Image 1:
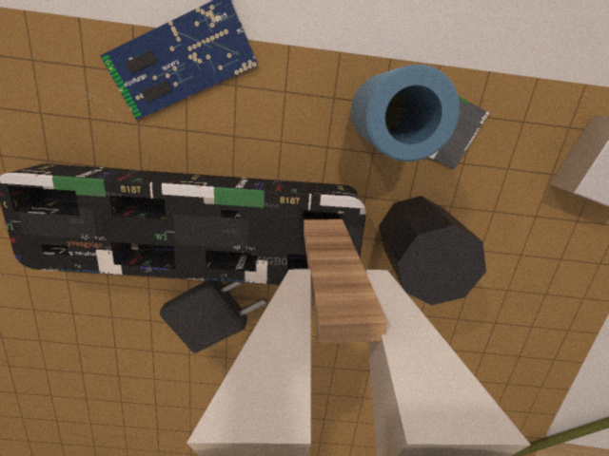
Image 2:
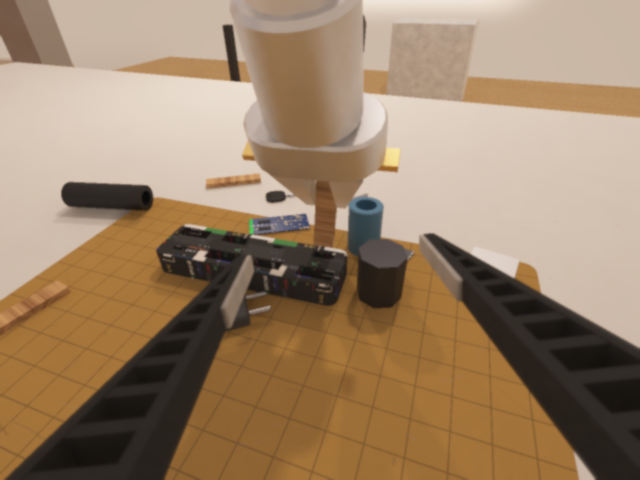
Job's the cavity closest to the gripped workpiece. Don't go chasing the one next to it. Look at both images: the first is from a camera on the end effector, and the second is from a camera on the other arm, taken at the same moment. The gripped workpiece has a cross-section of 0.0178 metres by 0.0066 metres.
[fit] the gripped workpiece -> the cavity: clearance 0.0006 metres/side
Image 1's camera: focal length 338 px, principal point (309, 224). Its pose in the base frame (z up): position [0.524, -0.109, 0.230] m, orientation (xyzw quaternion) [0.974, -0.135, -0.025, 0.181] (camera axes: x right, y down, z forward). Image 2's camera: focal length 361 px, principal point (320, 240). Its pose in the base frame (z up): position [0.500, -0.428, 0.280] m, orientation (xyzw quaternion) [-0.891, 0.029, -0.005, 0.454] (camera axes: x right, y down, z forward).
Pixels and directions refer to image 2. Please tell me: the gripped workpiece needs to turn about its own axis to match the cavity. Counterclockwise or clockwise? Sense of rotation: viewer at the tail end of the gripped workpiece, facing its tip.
Clockwise

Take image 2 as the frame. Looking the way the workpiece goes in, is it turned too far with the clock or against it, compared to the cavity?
Against it

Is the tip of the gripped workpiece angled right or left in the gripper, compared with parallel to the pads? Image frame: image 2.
Left

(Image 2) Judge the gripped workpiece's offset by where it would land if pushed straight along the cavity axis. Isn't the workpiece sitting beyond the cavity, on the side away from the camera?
Yes

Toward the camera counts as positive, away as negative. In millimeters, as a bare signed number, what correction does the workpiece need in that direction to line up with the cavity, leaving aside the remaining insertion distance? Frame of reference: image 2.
1.1

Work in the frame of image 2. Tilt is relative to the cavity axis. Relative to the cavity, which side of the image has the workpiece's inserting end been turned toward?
Left

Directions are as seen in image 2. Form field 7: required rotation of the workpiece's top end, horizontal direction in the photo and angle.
Left, 4°

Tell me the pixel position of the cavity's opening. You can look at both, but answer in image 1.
(321, 220)

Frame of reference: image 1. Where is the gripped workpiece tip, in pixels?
(322, 226)

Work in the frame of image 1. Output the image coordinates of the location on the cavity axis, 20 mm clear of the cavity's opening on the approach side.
(323, 235)

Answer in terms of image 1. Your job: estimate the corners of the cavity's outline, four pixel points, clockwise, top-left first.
(303, 211), (341, 214), (340, 228), (302, 226)

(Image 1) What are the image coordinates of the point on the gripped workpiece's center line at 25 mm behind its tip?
(329, 249)

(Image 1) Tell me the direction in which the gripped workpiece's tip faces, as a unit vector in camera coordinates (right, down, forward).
[-0.07, -0.37, 0.93]

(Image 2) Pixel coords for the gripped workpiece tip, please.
(323, 244)

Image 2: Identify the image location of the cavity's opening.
(323, 254)

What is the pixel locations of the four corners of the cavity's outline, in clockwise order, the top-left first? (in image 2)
(314, 250), (334, 254), (332, 259), (312, 255)

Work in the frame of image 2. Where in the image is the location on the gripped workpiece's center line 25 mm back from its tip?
(325, 221)

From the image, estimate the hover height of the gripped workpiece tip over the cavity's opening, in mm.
11.0

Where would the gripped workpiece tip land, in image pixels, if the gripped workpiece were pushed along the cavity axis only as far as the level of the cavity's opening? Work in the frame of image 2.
(323, 254)

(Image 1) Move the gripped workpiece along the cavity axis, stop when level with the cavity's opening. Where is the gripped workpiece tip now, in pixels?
(322, 218)
